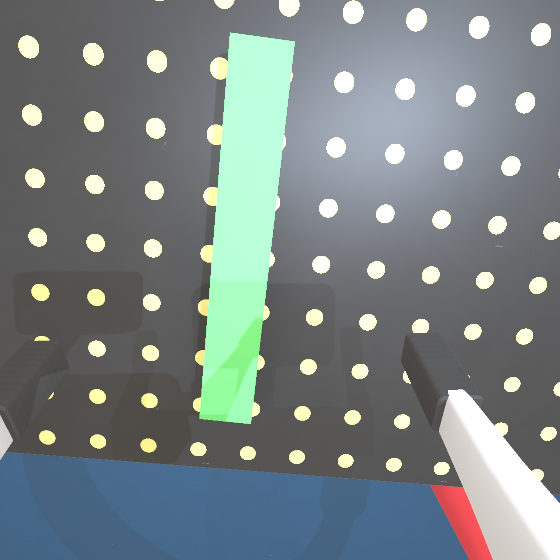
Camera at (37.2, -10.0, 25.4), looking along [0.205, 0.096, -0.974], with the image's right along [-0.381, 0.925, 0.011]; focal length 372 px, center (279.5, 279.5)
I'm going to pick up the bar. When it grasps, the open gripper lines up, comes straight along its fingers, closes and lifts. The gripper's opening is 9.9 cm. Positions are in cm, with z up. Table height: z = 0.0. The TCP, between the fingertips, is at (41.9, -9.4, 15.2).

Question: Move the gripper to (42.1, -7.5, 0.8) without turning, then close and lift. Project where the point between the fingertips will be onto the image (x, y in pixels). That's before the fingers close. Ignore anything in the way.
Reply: (283, 275)

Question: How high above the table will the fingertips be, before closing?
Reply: 0.8 cm

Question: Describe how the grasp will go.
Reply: It's held firmly, and lifts cleanly.
